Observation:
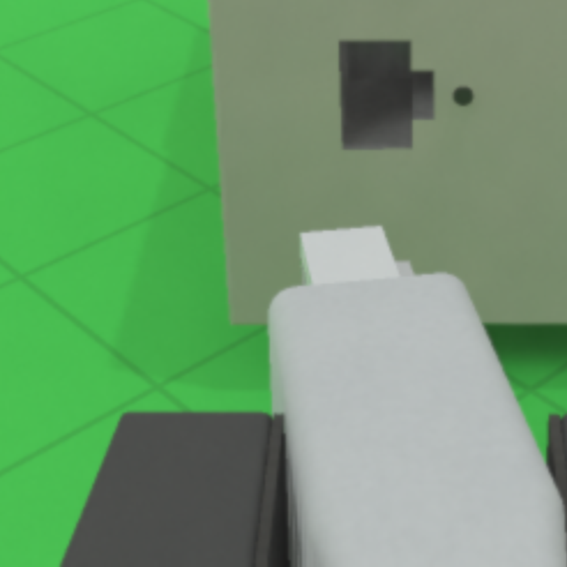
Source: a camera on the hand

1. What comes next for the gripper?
Swing the held connector's tail end 10° left and 9° farther from the camera, pivoting on its tip. Shift the held connector 1.9 mm right and 3.1 mm closer to the camera. Then guide it straight in.
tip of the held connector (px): (342, 293)
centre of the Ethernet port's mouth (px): (376, 95)
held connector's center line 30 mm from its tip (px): (404, 512)
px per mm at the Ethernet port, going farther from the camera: 9.0
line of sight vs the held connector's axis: 28°
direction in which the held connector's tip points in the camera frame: [-0.16, -0.25, 0.95]
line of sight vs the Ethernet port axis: 28°
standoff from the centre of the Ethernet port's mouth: 28.4 mm
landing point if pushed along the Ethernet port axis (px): (354, 122)
